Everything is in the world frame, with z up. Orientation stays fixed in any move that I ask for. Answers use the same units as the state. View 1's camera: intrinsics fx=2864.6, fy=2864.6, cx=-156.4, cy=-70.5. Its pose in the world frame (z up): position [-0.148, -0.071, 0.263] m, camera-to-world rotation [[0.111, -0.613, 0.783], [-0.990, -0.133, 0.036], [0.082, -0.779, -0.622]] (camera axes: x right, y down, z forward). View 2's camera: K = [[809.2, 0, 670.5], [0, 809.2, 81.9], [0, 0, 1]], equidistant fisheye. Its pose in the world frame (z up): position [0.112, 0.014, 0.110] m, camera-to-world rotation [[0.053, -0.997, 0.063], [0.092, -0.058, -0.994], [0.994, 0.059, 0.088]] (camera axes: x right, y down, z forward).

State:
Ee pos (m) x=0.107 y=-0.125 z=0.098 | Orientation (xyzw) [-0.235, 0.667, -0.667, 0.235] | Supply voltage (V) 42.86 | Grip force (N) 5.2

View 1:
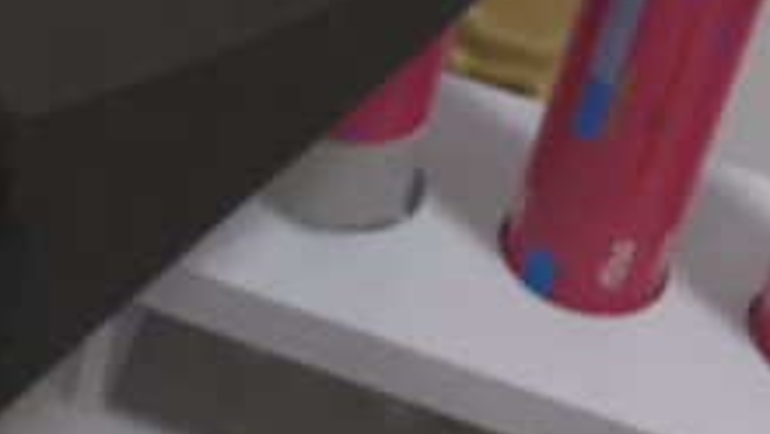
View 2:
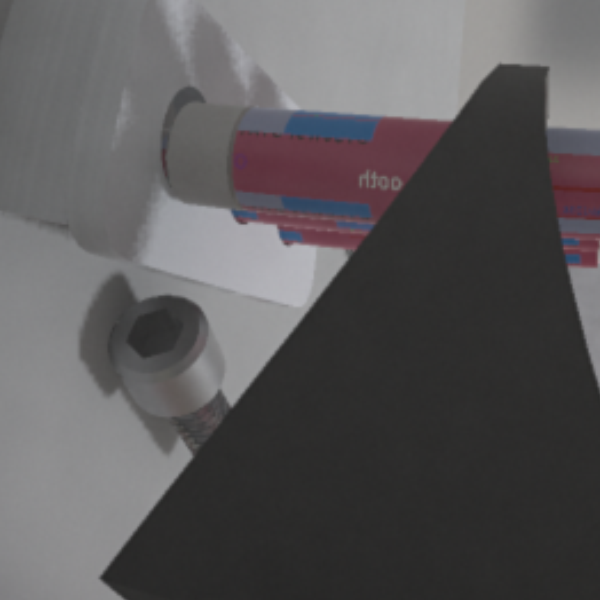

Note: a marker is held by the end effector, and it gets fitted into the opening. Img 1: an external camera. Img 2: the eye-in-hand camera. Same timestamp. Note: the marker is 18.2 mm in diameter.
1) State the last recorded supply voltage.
42.86 V

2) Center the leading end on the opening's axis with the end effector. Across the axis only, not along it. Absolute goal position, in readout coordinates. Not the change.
x=0.109 y=-0.127 z=0.098
